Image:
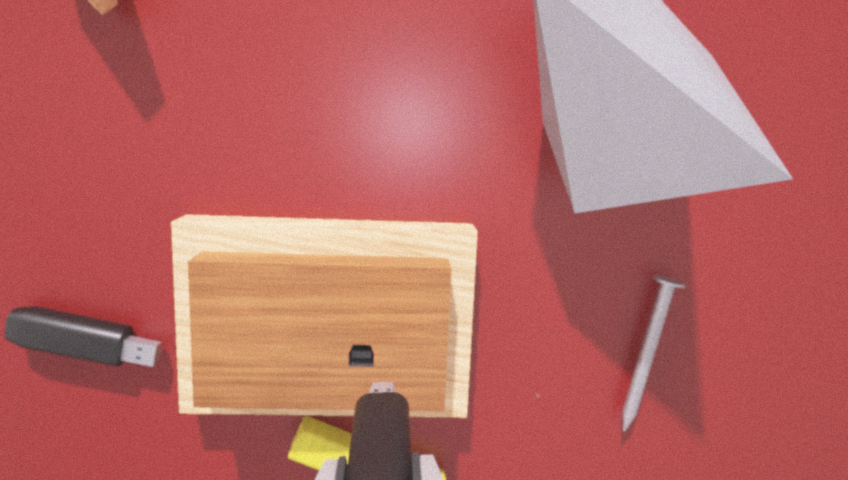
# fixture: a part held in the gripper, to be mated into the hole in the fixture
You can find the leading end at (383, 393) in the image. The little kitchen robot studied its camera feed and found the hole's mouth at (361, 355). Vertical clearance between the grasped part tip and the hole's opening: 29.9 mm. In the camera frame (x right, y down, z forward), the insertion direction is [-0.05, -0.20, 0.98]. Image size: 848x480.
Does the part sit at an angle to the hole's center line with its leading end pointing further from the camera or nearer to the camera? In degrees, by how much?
0 degrees
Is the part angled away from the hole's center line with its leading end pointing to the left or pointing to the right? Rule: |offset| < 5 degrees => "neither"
neither
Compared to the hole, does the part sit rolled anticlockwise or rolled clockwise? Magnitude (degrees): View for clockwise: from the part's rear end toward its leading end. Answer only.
4 degrees anticlockwise
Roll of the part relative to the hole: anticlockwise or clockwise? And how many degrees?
4 degrees anticlockwise
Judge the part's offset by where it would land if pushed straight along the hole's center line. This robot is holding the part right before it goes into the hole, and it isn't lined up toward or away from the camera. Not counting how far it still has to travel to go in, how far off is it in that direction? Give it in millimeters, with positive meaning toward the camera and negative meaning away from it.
+1.1 mm
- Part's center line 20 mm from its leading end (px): (381, 427)
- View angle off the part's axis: 25 degrees
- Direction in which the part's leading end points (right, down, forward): [-0.05, -0.20, 0.98]
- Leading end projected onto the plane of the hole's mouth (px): (384, 354)
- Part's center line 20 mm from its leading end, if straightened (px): (381, 427)
